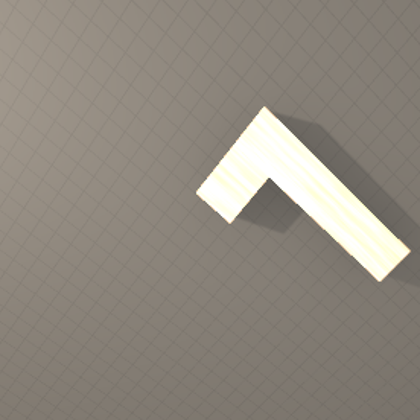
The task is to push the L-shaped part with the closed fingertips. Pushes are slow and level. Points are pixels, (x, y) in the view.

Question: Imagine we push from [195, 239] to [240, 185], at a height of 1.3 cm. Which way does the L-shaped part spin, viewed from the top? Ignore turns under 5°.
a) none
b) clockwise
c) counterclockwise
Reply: b
